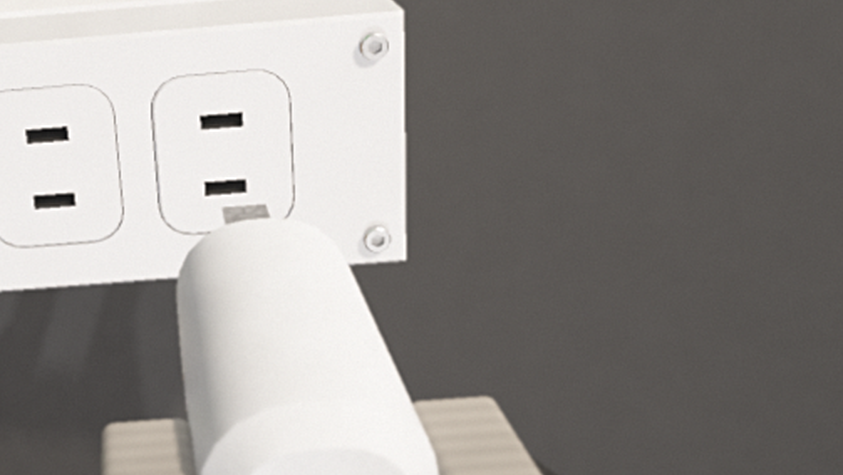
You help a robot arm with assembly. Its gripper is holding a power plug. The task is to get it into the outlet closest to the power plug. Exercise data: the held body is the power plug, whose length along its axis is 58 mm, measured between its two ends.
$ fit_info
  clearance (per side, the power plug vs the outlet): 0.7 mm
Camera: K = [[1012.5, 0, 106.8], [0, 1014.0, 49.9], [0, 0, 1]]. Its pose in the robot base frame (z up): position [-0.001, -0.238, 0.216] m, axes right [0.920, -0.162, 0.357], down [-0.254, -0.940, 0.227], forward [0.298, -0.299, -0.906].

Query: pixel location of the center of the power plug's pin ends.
x=245, y=249

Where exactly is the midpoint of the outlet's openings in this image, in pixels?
x=223, y=154

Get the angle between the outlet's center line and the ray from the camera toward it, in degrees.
23°

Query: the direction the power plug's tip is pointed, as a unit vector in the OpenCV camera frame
[0.01, -0.28, 0.96]

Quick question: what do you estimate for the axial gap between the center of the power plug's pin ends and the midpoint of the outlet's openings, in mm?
36.7 mm

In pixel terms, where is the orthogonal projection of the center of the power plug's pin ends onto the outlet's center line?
x=250, y=250

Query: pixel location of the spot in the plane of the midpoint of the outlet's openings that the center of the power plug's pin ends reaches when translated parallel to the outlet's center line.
x=220, y=153

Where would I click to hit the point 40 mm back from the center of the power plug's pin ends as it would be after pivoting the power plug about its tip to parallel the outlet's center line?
x=293, y=426

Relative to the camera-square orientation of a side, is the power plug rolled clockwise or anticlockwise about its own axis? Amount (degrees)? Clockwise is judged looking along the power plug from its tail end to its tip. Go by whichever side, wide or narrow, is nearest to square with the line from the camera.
Clockwise, 10°

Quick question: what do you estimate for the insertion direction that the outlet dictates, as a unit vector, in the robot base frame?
[0.36, -0.03, -0.93]

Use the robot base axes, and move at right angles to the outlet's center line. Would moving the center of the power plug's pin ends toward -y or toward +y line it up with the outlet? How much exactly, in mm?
-y, 0.3 mm

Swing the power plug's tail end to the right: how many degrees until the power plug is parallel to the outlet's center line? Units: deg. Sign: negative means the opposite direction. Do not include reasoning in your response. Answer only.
0

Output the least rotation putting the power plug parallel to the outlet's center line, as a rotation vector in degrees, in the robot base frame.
[0, 0, 0]

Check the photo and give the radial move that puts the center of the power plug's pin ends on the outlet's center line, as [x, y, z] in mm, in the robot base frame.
[0.5, -0.3, 0.2]

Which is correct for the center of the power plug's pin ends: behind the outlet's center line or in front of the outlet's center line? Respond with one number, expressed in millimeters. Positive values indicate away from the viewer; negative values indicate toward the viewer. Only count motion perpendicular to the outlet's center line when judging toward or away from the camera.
-0.3

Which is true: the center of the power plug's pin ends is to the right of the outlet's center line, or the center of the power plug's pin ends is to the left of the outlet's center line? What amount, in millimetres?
Left, 0.5 mm

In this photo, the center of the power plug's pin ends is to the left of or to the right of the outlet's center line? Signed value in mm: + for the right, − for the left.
-0.5

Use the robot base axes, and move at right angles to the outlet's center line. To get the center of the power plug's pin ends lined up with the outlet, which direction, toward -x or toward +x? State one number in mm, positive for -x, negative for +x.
-0.5
